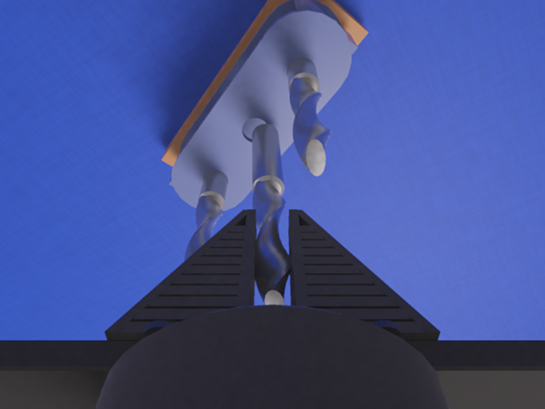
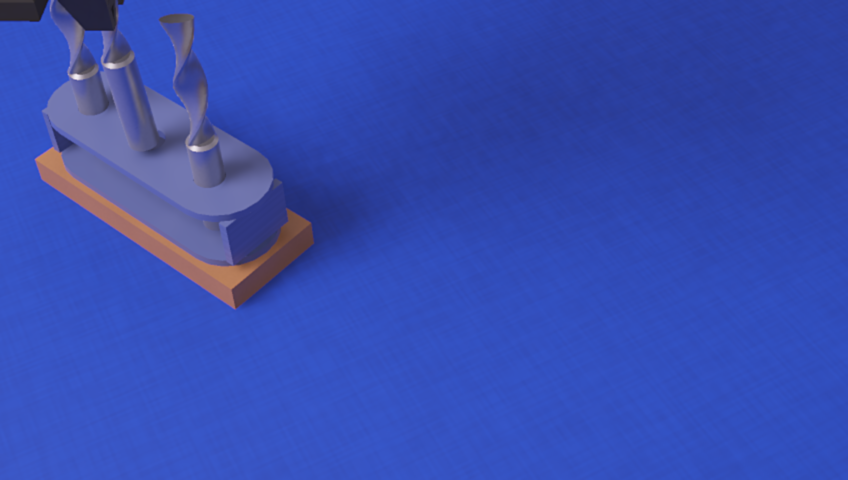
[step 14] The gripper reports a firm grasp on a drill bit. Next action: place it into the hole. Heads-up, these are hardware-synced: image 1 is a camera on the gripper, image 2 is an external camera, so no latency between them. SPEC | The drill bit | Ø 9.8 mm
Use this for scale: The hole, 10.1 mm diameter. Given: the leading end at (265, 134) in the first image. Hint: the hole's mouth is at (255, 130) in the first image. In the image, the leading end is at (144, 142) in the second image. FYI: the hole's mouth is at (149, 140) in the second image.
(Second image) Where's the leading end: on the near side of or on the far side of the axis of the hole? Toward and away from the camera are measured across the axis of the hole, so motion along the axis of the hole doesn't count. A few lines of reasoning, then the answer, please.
The second image: leading end at (144, 142), hole at (149, 140)
The first image: leading end at (265, 134), hole at (255, 130)
Let g be the gap along the axis, d the offset away from the second image's camera, and s the offset to the right in the second image
s ≈ -1.7 mm
In the second image it looks -0.4 mm out along the axis: 0.76 g + 0.65 d = -0.4
In the first image it looks 3.8 mm across the axis (right is positive): -0.9 d - 0.43 s = 3.8
Solving: g = 2.4 mm, d = -3.4 mm
Final answer: near side
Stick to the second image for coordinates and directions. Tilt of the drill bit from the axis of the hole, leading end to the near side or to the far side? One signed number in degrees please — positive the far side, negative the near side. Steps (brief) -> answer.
Leading end at (144, 142)
30 mm back along its center line: (121, 70)
If it were straight, that would be at (125, 67)
The difference has a component of 1.7 px to the near side
At about 2.08 px/mm, that's 1.7 / 2.08 = 0.8 mm
Its rear end leans asin(0.8 / 30) = 2° that way, so its leading end points to the far side
Final answer: +2
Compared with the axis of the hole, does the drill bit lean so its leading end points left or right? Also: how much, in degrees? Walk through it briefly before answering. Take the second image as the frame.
Leading end at (144, 142)
30 mm back along its center line: (121, 70)
If it were straight, that would be at (125, 67)
The difference has a component of 4.3 px left
At about 3.44 px/mm, that's 4.3 / 3.44 = 1.2 mm
Its rear end leans asin(1.2 / 30) = 2° that way, so its leading end points right
Final answer: 2° right
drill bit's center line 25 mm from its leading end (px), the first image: (267, 171)
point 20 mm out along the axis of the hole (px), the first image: (253, 157)
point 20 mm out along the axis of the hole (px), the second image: (137, 91)
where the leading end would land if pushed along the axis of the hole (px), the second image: (146, 147)
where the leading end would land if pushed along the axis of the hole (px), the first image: (265, 131)
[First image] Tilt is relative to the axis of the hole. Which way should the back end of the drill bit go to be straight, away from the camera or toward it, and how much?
Toward the camera, 2 degrees.
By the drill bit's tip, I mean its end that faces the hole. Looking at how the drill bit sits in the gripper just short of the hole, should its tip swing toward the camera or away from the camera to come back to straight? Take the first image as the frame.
Its tip should swing 2° away from the camera.
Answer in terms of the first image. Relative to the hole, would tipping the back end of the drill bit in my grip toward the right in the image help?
No
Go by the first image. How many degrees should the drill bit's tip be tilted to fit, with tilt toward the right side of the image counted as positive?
2°
